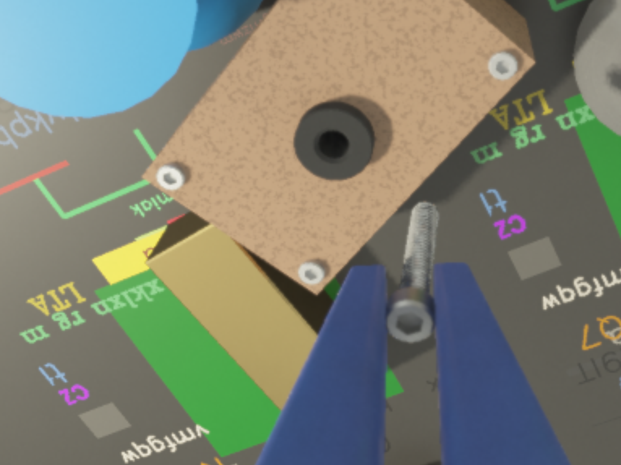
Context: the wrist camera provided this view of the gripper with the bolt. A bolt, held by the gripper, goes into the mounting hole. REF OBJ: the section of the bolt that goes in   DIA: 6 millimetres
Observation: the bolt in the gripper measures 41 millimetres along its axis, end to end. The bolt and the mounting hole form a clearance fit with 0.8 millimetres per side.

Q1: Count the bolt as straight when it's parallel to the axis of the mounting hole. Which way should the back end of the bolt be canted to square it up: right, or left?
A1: It should be canted right.
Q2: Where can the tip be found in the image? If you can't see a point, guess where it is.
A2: [425, 212]
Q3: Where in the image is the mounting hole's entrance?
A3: [333, 146]
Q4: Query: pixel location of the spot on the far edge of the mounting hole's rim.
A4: [330, 159]
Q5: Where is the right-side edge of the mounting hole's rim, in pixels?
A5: [348, 149]
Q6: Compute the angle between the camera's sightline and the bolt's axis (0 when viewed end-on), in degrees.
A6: 29
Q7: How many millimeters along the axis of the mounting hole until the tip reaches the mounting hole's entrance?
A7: 24 mm
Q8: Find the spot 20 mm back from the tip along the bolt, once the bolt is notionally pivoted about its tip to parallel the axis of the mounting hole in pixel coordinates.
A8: [421, 259]
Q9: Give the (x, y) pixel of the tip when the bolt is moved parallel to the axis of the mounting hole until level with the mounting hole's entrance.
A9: [429, 167]
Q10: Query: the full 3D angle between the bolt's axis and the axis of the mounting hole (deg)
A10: 2
